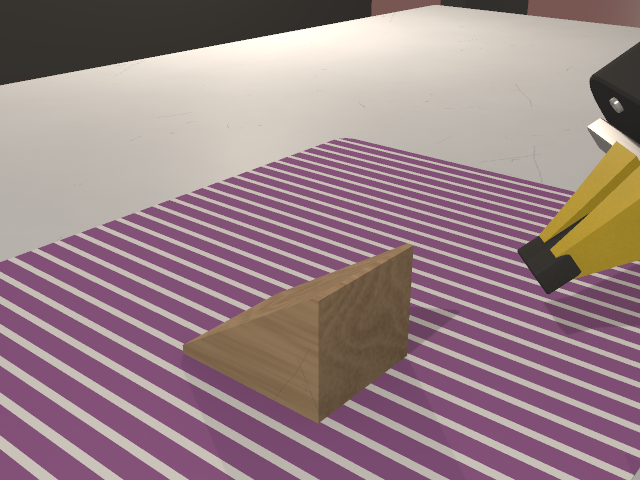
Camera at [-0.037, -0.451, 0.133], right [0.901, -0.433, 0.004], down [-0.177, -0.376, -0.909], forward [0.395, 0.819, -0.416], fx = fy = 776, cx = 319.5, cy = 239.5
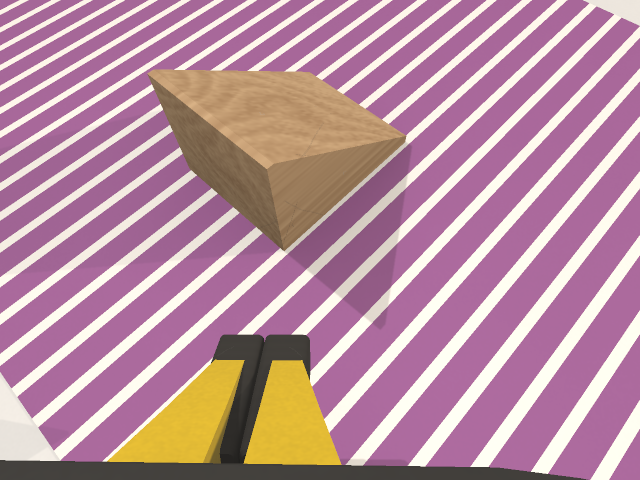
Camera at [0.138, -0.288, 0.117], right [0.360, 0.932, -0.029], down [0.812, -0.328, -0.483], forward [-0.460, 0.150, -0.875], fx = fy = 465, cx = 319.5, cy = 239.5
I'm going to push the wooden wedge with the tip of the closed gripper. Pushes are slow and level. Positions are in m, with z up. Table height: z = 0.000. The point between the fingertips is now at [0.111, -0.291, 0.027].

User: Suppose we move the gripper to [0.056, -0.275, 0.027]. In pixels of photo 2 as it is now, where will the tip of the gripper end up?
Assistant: [261, 128]

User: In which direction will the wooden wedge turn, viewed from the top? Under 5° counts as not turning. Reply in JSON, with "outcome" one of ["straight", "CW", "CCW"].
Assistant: {"outcome": "straight"}
